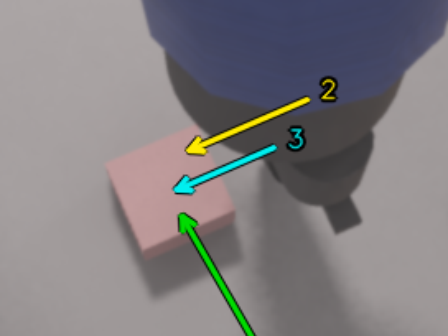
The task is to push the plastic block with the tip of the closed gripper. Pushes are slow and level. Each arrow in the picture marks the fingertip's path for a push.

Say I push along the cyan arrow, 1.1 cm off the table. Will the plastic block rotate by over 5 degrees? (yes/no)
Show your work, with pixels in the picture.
The push goes from (274, 147) to (177, 189).
In the picture, it goes mostly left.
The center of mass is at (170, 193).
The push's line passes through the center of mass.
Pushing left, through the center of mass, slides it with almost no turn.
Answer: no
